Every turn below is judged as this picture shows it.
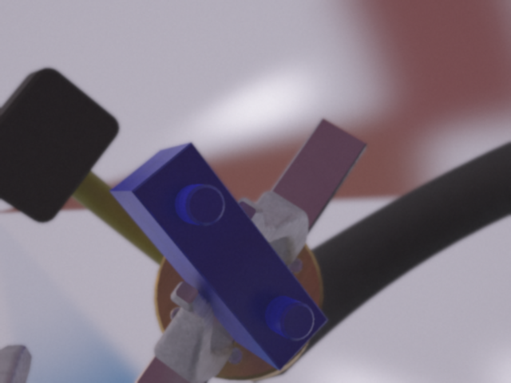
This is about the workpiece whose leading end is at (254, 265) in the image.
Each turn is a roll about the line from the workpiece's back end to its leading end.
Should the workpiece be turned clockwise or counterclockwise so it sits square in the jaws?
Counterclockwise
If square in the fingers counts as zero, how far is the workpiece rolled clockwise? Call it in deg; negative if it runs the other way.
13
